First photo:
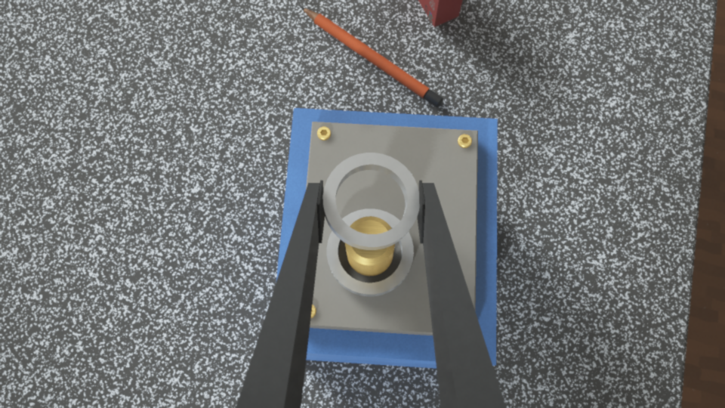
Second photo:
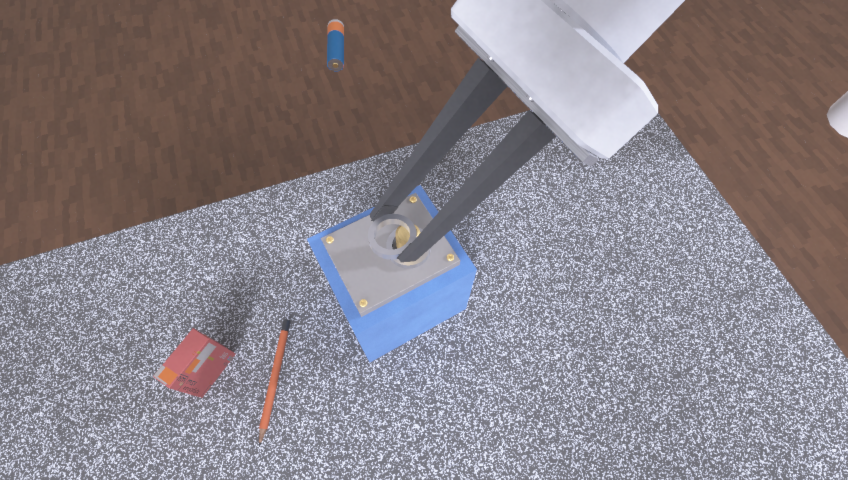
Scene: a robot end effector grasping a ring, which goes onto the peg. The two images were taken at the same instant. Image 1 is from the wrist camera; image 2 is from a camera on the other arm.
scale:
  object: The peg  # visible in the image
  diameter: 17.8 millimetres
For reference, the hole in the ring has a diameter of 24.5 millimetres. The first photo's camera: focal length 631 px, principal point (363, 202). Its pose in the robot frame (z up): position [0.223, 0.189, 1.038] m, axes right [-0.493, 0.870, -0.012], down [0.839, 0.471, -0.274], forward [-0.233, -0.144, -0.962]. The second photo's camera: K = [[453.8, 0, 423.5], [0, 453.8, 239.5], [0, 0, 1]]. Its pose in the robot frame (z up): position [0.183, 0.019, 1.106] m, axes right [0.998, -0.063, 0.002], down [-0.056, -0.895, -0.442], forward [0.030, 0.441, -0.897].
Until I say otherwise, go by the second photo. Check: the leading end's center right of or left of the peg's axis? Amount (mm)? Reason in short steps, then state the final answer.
Leading end at (392, 238), peg at (407, 232)
Gap along the axis ≈ 3.3 mm
Pushed straight on, it lands at (393, 240)
Its miss has a component of 15.5 px left
Scale that way ≈ 1.43 px/mm
Offset = 15.5 / 1.43 = 10.8 mm
Answer: 10.8 mm left
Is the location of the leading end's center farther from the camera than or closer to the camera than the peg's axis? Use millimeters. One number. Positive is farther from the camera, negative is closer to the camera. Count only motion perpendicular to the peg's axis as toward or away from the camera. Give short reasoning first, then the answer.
The second photo: leading end at (392, 238), peg at (407, 232)
The first photo: leading end at (370, 203), peg at (370, 239)
Let g be the gap along the axis, d the offset away from the second photo's camera, and s the offset to the right in the second photo
s ≈ -10.9 mm
In the second photo it looks -3.6 mm out along the axis: 0.46 g + 0.89 d + 0.03 s = -3.6
In the first photo it looks 0.2 mm across the axis (right is positive): 0.89 d - 0.45 s = 0.2
Solving: g = 3.1 mm, d = -5.3 mm
Answer: -5.3
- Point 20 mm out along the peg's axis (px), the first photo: (369, 225)
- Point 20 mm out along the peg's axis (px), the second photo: (406, 218)
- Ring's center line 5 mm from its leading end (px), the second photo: (392, 235)
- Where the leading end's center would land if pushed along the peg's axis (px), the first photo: (370, 206)
